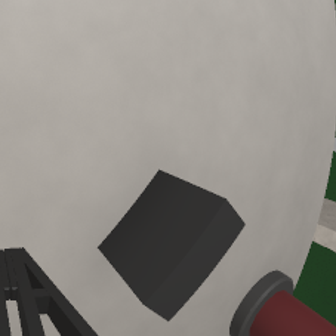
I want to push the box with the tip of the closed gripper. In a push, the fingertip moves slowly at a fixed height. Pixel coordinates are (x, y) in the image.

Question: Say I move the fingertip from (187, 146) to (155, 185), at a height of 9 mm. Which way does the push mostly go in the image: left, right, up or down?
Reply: down

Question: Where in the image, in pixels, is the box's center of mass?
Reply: (166, 239)

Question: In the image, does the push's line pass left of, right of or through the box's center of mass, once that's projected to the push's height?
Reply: Left of it

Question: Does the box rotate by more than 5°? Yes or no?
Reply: Yes
